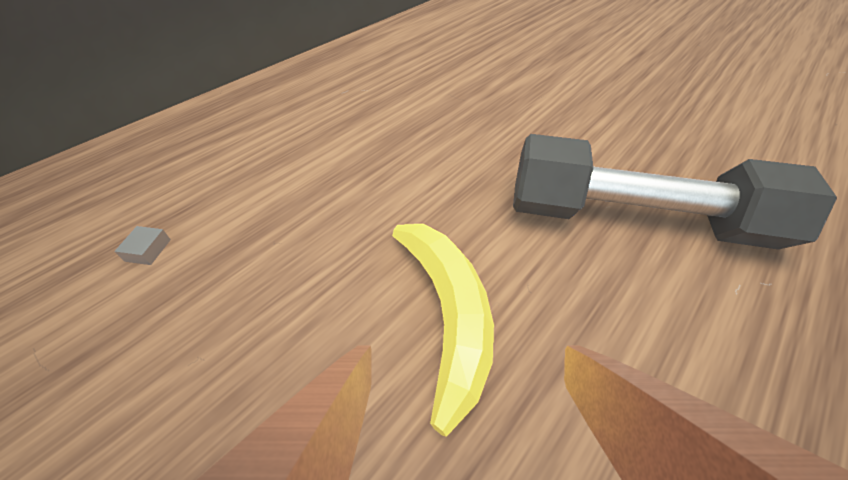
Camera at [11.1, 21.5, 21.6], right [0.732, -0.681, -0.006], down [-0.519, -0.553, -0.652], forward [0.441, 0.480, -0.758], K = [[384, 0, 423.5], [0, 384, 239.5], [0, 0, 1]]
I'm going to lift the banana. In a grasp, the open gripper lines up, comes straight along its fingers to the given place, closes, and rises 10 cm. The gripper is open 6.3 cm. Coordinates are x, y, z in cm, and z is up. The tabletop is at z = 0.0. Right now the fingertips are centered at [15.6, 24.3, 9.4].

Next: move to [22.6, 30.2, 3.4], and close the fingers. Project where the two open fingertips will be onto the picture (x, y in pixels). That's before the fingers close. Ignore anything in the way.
[414, 258] and [519, 258]

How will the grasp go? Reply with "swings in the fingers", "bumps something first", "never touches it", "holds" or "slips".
never touches it
